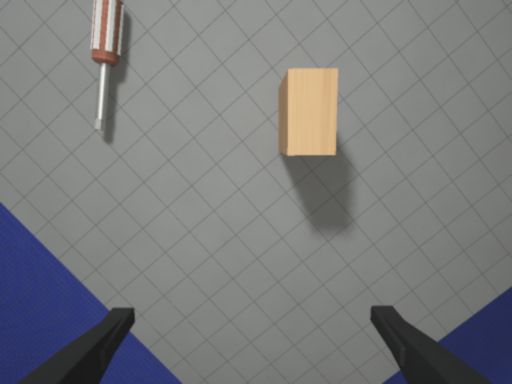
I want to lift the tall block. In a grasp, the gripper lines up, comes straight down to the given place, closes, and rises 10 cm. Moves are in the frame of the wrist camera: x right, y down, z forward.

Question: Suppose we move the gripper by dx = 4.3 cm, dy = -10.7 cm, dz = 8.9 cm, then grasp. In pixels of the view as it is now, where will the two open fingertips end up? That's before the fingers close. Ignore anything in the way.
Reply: (244, 113) and (388, 113)

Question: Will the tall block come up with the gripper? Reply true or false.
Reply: false

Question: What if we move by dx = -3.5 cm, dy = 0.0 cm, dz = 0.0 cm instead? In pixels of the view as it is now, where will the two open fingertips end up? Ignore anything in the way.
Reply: (54, 314) and (289, 313)

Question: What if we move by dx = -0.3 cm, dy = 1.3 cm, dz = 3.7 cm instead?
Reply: (154, 314) and (341, 312)

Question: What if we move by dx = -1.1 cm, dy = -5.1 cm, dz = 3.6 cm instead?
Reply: (139, 195) and (327, 194)

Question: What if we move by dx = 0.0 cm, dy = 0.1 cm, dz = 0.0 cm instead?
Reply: (135, 317) and (370, 315)

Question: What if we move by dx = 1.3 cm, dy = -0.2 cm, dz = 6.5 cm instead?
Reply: (194, 273) and (355, 272)

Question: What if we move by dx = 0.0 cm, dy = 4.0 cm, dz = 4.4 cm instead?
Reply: (163, 358) and (343, 357)

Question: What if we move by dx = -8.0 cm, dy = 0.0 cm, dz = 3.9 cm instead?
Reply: (14, 288) and (199, 287)
